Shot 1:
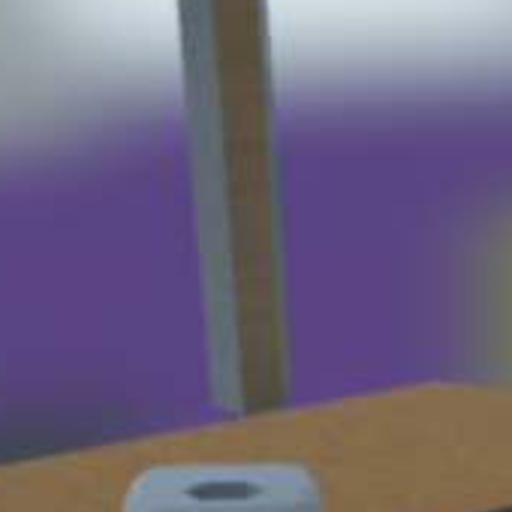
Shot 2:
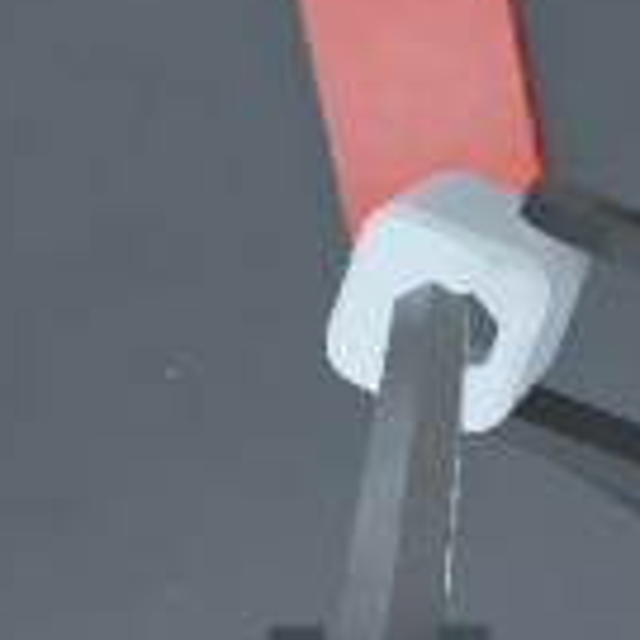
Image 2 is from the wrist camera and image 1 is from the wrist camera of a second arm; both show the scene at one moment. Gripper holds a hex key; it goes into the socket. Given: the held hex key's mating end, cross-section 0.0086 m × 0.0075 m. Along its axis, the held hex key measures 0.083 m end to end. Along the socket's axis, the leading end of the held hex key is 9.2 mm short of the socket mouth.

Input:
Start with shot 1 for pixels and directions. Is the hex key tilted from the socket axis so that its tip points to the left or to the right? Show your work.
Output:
Tip at (251, 402)
30 mm back along its center line: (230, 110)
If it were straight, that would be at (244, 102)
The difference has a component of 14.3 px to the left
At about 10.42 px/mm, that's 14.3 / 10.42 = 1.4 mm
Its back end leans asin(1.4 / 30) = 3° that way, so its tip points to the right
Answer: Right
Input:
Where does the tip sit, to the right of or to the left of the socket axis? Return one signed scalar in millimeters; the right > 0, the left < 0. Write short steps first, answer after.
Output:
Tip at (251, 402), socket at (224, 491)
Gap along the axis ≈ 9.2 mm
Pushed straight in, it lands at (254, 487)
Its miss has a component of 29.6 px to the right
Scale that way ≈ 9.36 px/mm
Offset = 29.6 / 9.36 = 3.2 mm
Answer: 3.2
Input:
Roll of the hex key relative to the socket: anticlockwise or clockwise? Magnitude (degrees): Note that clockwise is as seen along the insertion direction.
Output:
Anticlockwise, 18°
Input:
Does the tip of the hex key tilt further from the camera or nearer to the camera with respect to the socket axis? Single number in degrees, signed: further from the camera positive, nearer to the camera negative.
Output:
15
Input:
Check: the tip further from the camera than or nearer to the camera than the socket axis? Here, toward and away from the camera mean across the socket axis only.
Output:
Further
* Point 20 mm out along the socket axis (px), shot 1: (218, 300)
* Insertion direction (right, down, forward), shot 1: [0.00, 0.96, 0.30]
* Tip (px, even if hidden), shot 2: (431, 318)
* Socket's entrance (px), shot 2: (459, 331)
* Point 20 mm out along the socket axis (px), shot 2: (405, 379)
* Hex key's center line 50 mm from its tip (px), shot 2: (403, 544)
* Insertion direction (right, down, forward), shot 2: [0.21, -0.32, 0.92]
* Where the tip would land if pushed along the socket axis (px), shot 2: (455, 298)
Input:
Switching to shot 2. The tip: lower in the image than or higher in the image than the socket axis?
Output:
Higher
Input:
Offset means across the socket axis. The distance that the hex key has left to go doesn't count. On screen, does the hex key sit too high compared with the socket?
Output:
Yes
